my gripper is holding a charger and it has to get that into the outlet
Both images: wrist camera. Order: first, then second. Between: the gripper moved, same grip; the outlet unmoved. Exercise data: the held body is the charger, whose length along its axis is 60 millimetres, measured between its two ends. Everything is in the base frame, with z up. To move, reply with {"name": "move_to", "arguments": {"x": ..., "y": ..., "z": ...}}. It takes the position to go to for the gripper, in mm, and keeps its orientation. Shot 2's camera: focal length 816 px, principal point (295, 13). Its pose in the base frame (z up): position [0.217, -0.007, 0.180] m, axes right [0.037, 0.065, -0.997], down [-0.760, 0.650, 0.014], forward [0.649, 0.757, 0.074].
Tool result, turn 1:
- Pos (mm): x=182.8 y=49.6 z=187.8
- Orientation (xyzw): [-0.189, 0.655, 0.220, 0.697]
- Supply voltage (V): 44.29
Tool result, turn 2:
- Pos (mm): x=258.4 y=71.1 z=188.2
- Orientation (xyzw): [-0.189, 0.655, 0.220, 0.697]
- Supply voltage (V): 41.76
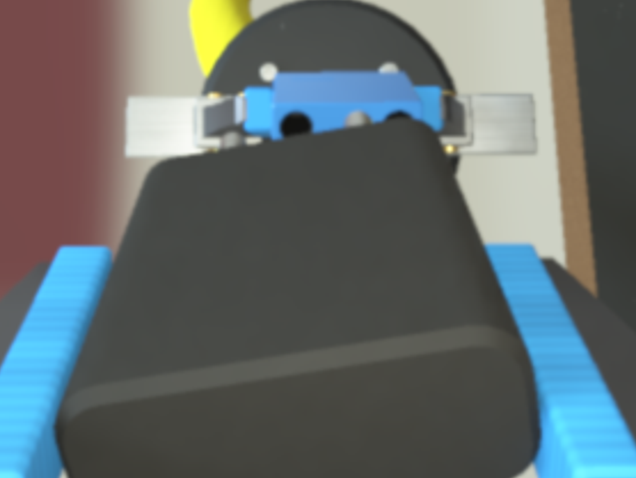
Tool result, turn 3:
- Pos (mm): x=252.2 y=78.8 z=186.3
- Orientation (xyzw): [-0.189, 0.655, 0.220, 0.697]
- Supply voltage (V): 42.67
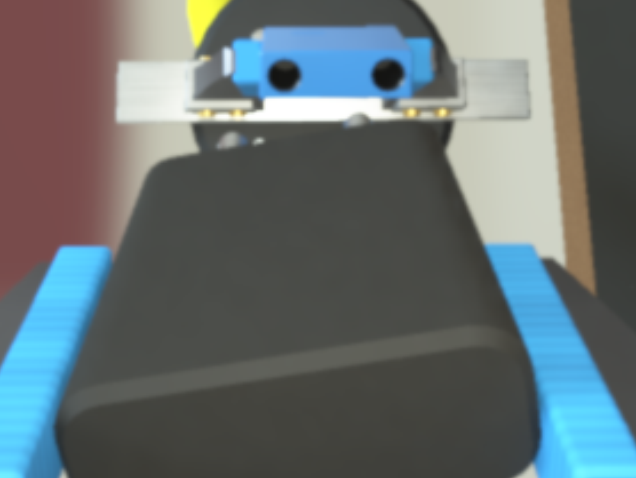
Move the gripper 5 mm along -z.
{"name": "move_to", "arguments": {"x": 252.2, "y": 78.8, "z": 181.3}}
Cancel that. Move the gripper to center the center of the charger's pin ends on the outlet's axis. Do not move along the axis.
{"name": "move_to", "arguments": {"x": 254.0, "y": 77.5, "z": 178.8}}
